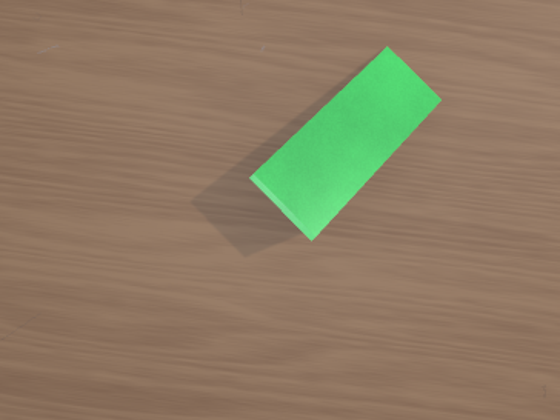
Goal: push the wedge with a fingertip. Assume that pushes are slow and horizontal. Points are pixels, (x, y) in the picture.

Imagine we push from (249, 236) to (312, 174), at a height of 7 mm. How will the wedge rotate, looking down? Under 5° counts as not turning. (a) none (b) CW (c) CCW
a
